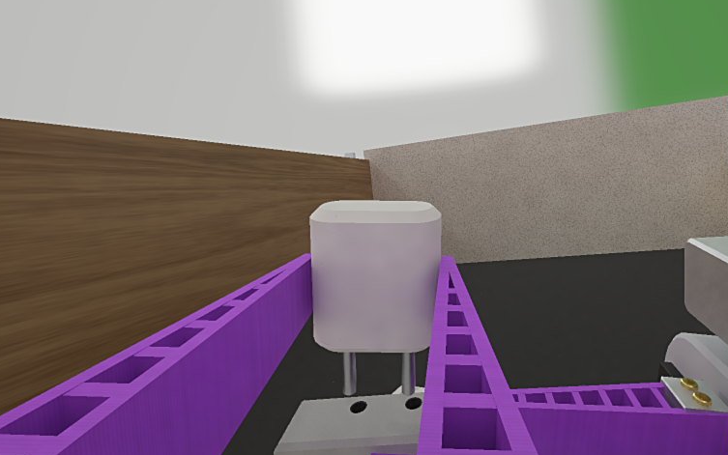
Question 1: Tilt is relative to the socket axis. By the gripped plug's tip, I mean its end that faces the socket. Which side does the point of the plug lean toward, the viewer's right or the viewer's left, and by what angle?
The viewer's left, 6°
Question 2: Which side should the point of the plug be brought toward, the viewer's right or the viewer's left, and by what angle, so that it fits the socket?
The viewer's right, 6°
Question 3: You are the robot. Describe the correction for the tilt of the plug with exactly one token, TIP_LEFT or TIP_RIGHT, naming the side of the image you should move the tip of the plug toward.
TIP_RIGHT
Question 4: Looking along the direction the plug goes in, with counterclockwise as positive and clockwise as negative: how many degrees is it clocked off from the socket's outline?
3°
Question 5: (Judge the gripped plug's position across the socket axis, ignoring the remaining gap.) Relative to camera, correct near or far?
Far
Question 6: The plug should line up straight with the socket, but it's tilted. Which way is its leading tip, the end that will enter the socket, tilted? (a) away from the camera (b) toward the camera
a
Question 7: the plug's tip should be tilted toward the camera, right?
yes
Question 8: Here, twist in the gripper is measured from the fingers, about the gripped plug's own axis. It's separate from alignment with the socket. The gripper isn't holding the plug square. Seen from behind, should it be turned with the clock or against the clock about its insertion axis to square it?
It should be turned with the clock.
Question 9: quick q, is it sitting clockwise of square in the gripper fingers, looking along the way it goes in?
no
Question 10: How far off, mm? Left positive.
1.7 mm
